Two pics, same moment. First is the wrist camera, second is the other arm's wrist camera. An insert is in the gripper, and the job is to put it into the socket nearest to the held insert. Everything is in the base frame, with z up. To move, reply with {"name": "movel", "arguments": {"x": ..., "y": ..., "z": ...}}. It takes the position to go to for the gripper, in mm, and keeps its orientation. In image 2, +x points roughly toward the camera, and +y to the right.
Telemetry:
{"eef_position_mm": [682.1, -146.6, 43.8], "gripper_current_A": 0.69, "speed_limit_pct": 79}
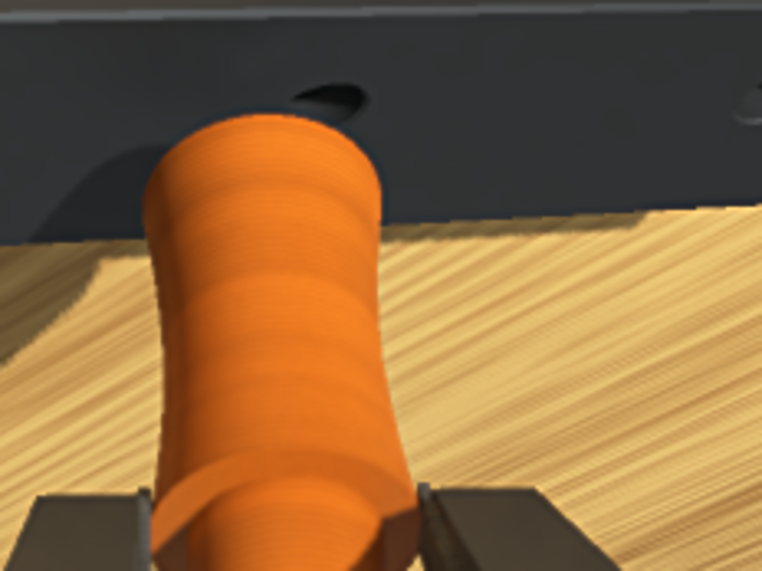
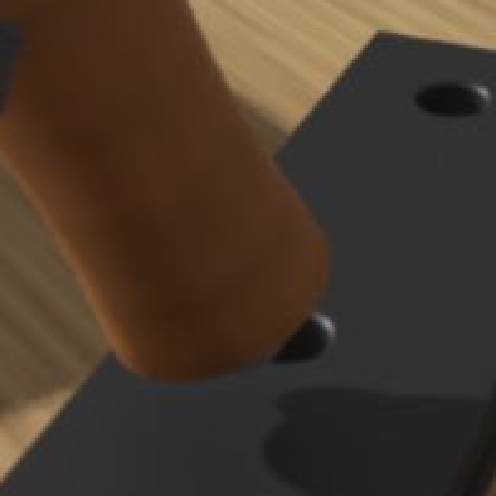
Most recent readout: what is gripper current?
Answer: 0.69 A
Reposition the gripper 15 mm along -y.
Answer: {"name": "movel", "arguments": {"x": 682.1, "y": -161.6, "z": 43.8}}
